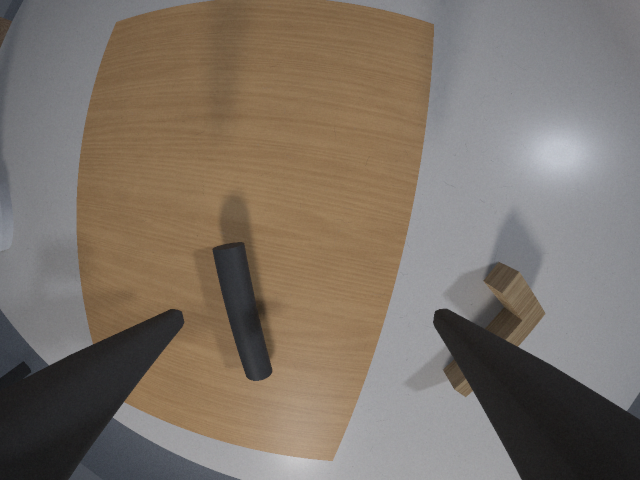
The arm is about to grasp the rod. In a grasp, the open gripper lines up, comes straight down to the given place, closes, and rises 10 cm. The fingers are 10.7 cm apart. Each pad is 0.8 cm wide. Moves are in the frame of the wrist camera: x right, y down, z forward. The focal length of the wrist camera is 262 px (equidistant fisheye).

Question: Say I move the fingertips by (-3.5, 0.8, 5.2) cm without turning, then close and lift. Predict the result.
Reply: It's held firmly, and lifts cleanly.

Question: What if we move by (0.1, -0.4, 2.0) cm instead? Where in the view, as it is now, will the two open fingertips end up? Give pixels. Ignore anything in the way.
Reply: (203, 299) and (419, 297)

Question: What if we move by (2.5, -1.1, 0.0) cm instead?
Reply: (233, 296) and (484, 288)
